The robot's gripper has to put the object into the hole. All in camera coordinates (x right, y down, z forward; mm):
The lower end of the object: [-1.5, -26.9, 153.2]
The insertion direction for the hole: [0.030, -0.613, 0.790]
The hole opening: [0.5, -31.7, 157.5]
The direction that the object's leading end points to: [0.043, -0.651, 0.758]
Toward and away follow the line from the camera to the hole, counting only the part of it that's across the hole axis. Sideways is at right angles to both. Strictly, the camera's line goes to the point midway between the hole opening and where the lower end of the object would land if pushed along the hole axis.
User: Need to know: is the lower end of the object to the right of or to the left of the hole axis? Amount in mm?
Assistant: left, 1.7 mm
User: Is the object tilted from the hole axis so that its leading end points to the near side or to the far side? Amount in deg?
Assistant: near side, 2.9 degrees
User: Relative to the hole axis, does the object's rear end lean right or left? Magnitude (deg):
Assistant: left, 0.5 degrees
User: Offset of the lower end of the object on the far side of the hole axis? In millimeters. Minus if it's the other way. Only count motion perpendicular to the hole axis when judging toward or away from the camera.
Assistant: +1.3
